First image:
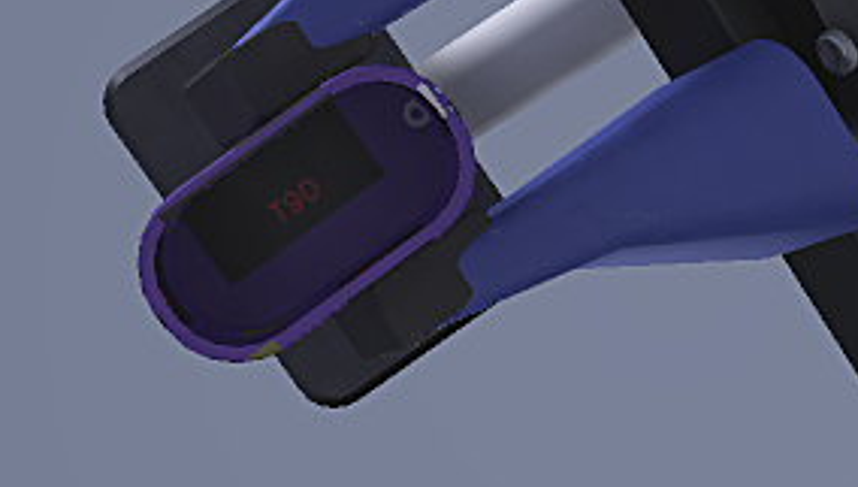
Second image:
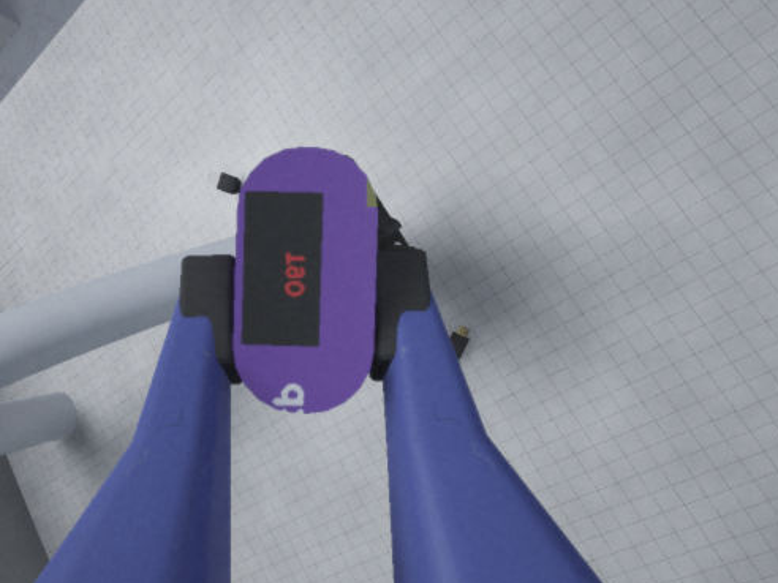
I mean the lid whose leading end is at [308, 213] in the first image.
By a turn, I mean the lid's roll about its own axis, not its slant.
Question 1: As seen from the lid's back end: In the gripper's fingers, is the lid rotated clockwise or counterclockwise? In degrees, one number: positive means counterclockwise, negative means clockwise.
-3.1

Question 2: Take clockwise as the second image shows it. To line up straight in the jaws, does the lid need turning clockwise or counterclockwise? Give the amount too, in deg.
3.1° counterclockwise

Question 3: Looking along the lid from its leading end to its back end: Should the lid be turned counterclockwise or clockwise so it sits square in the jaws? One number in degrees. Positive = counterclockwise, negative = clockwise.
-3.1

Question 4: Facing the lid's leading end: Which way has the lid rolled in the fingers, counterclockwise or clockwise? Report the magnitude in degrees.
3.1° counterclockwise
